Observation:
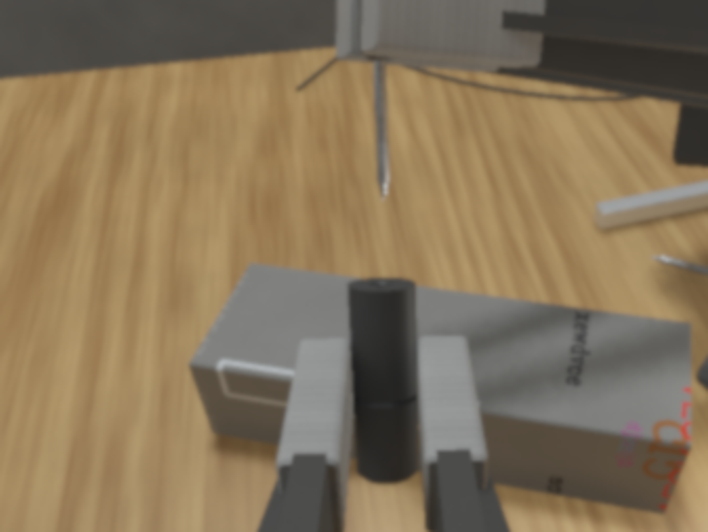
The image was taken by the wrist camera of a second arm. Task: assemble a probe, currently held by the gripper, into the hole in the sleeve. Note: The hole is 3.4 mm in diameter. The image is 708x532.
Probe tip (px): (383, 199)
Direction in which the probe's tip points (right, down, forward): [0.01, 0.93, 0.36]
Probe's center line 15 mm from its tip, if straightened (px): (380, 122)
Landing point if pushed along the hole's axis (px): (384, 250)
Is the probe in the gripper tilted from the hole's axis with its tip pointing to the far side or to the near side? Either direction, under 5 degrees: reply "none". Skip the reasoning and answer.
none
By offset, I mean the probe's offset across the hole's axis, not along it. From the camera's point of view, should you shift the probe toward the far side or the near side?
The near side
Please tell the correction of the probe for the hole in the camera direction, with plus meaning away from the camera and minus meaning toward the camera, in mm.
-35 mm
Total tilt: 0 degrees
